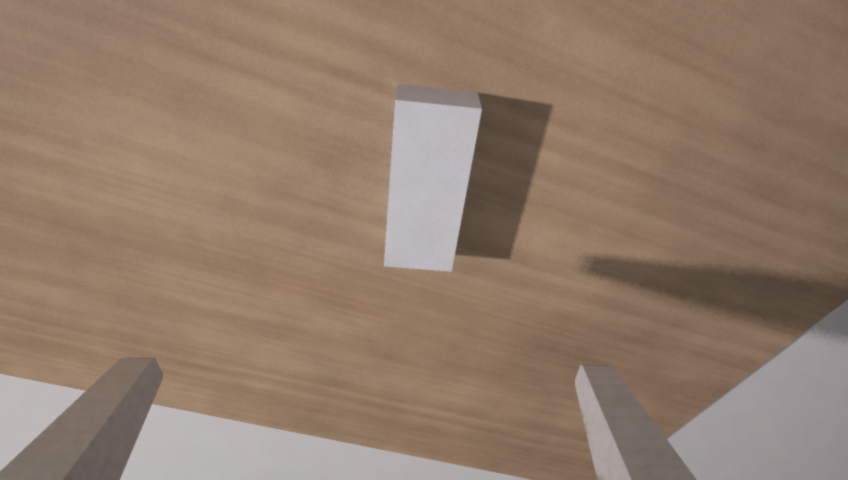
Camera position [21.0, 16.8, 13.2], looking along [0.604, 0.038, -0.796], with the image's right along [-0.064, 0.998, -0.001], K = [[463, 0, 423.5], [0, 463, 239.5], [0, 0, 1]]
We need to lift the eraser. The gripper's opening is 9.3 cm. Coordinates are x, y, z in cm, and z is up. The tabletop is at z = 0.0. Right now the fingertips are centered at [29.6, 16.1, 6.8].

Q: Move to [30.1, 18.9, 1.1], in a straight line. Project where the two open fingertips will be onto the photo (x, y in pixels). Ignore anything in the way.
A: [327, 236] and [609, 242]

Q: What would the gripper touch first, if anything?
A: Nothing
